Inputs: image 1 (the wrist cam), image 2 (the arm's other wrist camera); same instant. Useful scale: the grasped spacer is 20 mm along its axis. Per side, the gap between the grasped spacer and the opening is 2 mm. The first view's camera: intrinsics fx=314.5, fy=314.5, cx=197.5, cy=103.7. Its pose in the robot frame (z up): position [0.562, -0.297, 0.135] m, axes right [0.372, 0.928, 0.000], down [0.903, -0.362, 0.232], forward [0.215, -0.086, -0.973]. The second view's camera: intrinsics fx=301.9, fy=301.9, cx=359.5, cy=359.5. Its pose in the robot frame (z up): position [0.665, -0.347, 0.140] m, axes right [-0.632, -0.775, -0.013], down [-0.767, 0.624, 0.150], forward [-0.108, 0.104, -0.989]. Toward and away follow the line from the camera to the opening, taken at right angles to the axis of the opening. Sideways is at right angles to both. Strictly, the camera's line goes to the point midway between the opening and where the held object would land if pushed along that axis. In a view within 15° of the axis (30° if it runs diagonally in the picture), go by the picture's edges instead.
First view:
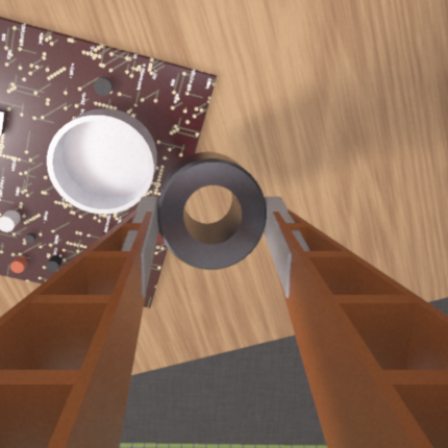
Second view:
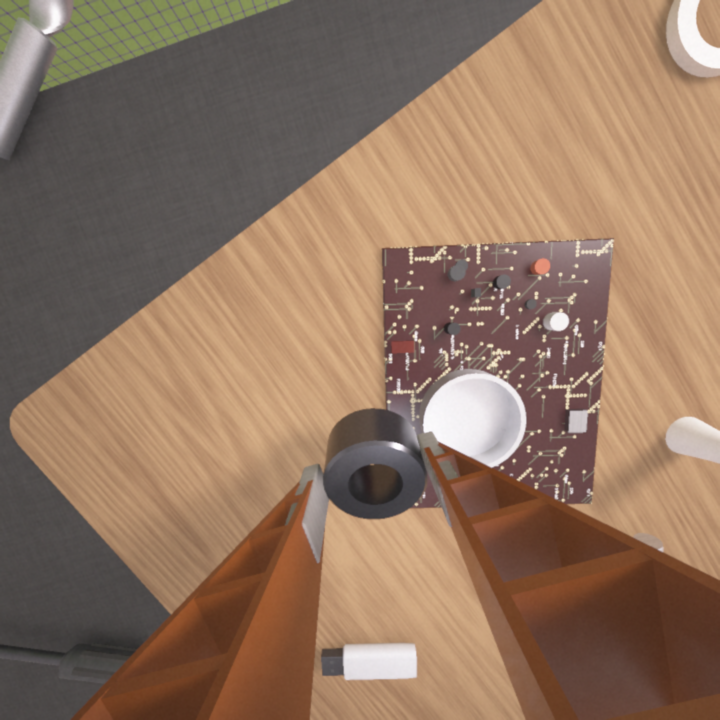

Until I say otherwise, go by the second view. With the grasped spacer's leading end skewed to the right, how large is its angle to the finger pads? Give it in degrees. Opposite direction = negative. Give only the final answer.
3

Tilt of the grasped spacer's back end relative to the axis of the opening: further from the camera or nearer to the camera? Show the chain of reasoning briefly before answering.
Leading end at [372, 446]
10 mm back along its center line: [373, 464]
If it were straight, that would be at [373, 457]
The difference has a component of 6.5 px further from the camera
At about 2.58 px/mm, that's 6.5 / 2.58 = 2.5 mm
Its back end leans asin(2.5 / 10) = 14° that way, so its leading end points nearer to the camera
Final answer: Further

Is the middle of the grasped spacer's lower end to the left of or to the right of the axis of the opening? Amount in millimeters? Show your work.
Leading end at [372, 446], opening at [474, 423]
Gap along the axis ≈ 11.4 mm
Pushed straight in, it lands at [371, 434]
Its miss has a component of 96.7 px to the left
Scale that way ≈ 2.3 px/mm
Offset = 96.7 / 2.3 = 42.0 mm
Final answer: Left, 42.0 mm
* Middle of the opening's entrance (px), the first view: [100, 166]
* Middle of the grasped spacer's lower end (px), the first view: [207, 198]
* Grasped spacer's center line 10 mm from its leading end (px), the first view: [210, 206]
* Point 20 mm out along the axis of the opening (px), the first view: [83, 190]
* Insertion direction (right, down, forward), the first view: [0.00, -0.23, 0.97]
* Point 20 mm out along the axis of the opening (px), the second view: [494, 443]
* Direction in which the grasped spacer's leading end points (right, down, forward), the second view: [-0.01, -0.41, 0.91]
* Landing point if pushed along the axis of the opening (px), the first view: [206, 184]

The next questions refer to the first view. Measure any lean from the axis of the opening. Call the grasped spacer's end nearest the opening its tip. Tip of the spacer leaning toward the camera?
No
